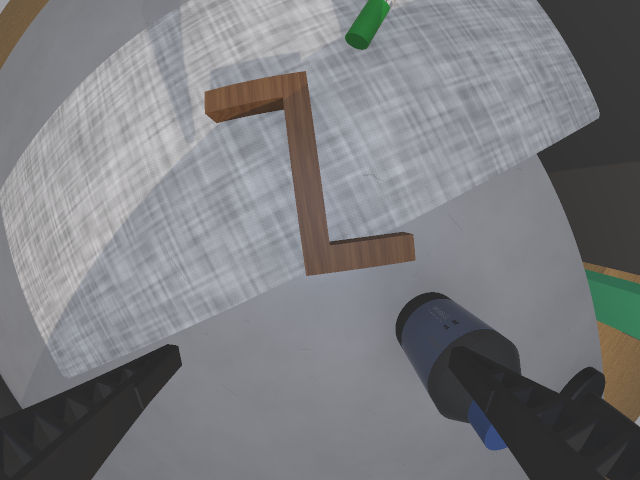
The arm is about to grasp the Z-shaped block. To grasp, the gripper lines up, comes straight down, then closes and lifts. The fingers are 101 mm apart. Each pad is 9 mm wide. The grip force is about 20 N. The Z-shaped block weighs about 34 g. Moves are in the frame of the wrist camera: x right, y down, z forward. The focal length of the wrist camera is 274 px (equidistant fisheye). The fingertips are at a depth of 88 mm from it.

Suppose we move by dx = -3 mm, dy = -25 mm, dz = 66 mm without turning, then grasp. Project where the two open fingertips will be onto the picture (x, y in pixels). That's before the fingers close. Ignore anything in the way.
(225, 271) and (398, 271)

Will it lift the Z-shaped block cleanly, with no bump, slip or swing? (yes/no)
no

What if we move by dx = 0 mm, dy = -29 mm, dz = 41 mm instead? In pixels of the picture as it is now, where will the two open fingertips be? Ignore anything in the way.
(214, 268) and (418, 269)

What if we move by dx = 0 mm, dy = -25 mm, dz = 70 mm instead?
(231, 270) and (401, 270)

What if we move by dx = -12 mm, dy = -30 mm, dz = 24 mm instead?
(176, 270) and (405, 272)

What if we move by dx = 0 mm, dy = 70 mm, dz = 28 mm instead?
(225, 443) and (407, 445)

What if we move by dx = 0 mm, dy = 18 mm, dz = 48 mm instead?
(224, 351) and (408, 352)

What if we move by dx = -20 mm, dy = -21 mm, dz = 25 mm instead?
(165, 287) and (387, 292)
